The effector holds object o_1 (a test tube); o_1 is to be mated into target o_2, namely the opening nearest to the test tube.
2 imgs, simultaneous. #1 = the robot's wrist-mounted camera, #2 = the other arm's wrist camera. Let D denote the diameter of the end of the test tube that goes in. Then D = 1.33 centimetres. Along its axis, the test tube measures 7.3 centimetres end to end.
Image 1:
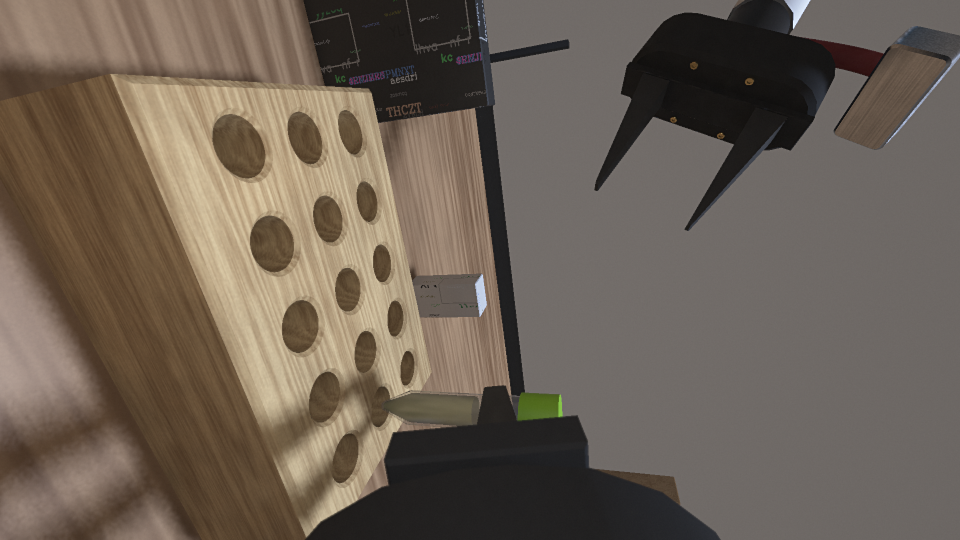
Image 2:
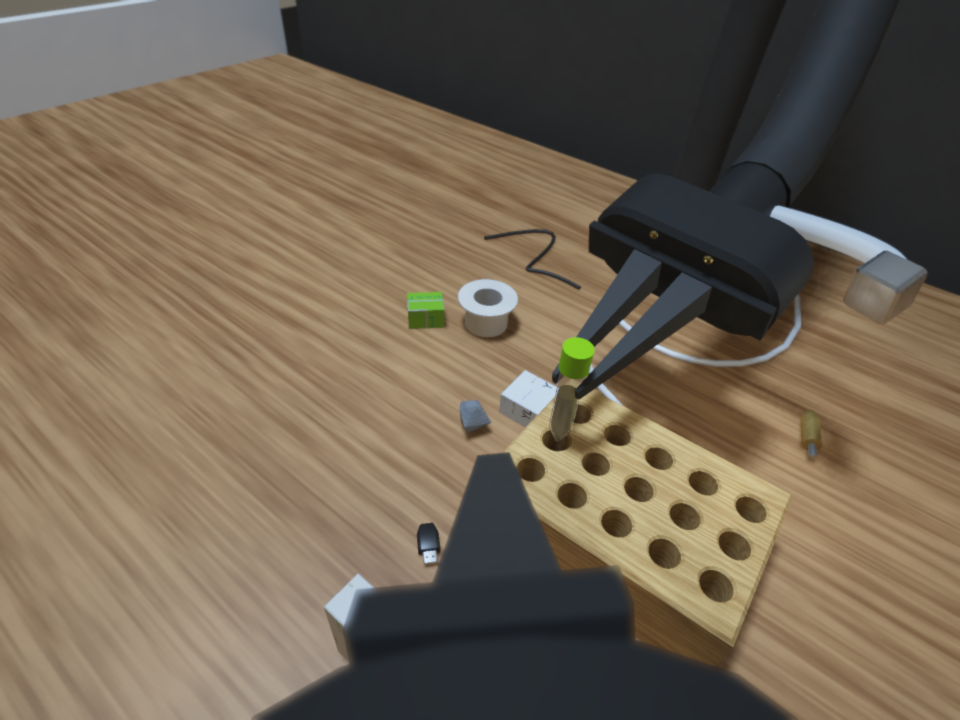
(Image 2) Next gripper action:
It's lined up and straight, so push it straight in.
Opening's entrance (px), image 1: [383, 406]
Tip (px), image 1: [383, 405]
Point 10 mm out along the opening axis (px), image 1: [405, 408]
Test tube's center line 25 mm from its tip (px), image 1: [439, 409]
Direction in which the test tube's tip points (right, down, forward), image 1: [-0.96, 0.04, 0.28]
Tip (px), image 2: [557, 439]
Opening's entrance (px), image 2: [556, 438]
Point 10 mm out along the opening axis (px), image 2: [558, 427]
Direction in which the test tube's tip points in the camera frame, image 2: [-0.05, 0.72, 0.69]
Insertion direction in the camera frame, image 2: [-0.05, 0.72, 0.69]
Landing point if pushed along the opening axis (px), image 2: [557, 439]
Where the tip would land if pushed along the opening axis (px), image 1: [383, 405]
